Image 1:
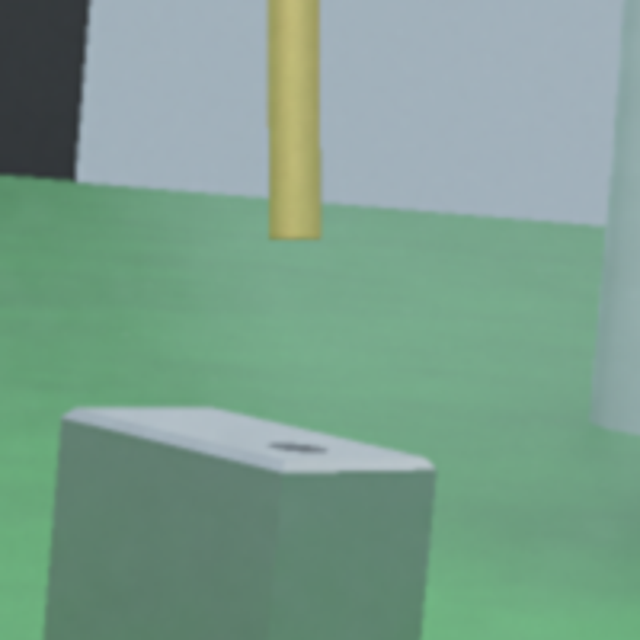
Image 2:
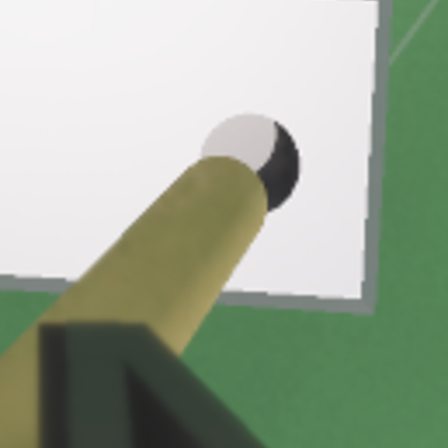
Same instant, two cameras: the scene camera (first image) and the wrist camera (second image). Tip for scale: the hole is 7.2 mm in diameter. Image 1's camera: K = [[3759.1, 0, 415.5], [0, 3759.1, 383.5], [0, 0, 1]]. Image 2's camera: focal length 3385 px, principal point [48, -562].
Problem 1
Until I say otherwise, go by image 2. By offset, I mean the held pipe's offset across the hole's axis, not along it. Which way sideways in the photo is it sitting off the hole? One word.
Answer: left
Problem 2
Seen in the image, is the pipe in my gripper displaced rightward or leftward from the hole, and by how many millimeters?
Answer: Leftward, 3 mm
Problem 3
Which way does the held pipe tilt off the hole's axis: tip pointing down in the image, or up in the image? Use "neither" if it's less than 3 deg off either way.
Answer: neither
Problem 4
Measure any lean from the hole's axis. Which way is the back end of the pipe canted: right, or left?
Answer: It's canted left.
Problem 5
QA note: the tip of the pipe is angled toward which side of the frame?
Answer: Right
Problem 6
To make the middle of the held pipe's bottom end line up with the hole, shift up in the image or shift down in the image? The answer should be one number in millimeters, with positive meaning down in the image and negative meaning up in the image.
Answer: 0
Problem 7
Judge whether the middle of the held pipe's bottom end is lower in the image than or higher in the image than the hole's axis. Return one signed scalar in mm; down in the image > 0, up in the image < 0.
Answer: 0
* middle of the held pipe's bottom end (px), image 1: [295, 239]
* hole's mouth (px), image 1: [298, 447]
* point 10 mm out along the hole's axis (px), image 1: [305, 362]
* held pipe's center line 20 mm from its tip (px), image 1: [293, 65]
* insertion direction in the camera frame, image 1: [-0.09, 0.99, 0.10]
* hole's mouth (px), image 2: [249, 164]
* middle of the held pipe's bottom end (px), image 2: [219, 204]
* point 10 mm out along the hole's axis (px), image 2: [258, 178]
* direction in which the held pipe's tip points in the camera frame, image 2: [0.14, 0.12, 0.98]
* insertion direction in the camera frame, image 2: [0.00, 0.12, 0.99]
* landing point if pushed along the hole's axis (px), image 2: [202, 168]
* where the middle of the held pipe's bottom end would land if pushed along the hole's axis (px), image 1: [277, 443]
